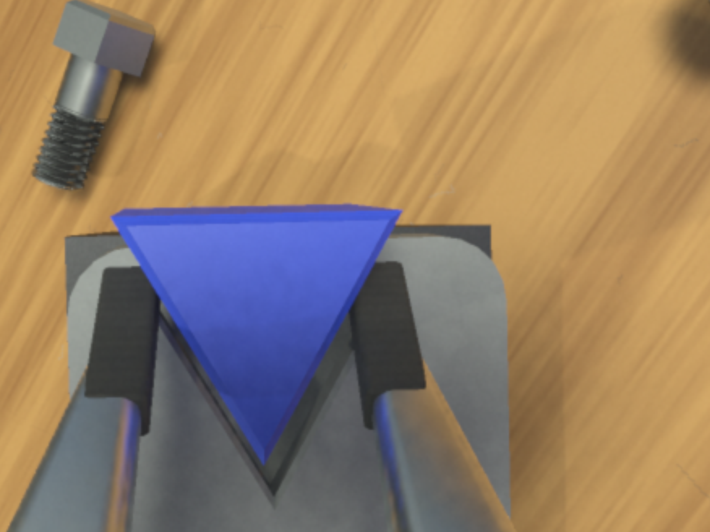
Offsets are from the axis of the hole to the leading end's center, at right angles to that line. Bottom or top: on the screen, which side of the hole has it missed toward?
top
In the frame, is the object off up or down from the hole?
up
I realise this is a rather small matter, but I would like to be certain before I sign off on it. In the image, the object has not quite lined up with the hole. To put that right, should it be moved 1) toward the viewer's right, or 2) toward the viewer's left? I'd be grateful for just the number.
1
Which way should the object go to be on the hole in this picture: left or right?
right
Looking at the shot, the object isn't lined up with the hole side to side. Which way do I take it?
Right
